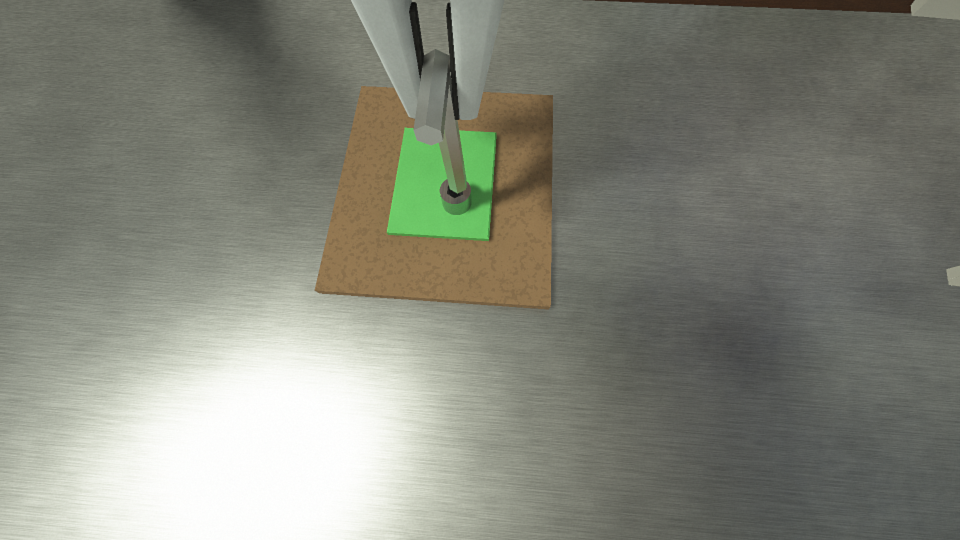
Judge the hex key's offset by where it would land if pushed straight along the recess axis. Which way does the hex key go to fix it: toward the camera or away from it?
Away from the camera, 3 mm.
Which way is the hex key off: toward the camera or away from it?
Toward the camera, 3 mm.
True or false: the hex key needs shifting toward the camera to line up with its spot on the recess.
False
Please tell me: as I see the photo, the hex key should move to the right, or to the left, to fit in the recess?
To the left
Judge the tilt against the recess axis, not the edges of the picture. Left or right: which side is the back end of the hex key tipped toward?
Left
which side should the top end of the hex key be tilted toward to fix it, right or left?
right
